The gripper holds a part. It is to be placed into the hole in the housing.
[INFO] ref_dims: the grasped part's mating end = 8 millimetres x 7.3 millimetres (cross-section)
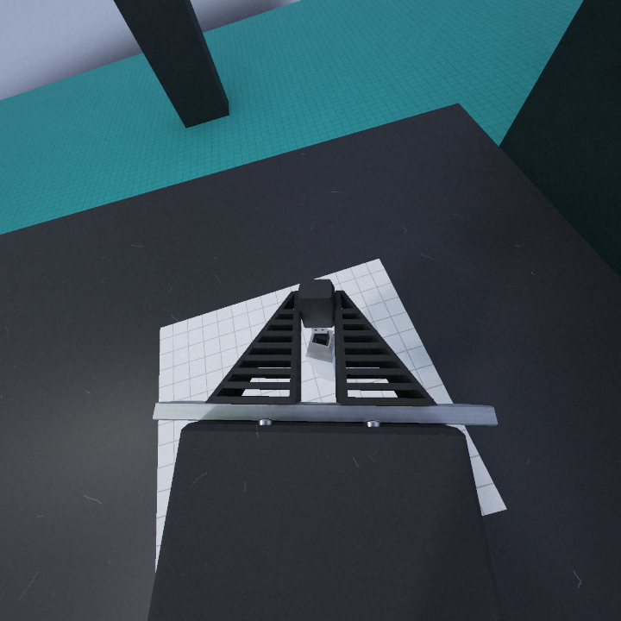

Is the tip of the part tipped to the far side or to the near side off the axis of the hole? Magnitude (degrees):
Near side, 3 degrees
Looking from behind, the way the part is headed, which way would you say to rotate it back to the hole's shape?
Clockwise.
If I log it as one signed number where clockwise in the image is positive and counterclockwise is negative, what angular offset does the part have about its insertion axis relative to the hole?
-14°
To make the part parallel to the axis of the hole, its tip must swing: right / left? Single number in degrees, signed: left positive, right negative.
1
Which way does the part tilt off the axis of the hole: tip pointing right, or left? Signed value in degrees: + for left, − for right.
-1
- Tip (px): [319, 327]
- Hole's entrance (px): [321, 337]
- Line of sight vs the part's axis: 21 degrees
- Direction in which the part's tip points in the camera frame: [0.09, 0.42, 0.90]
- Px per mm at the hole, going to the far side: 1.6
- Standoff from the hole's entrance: 17.3 mm
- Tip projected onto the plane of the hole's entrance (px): [320, 336]
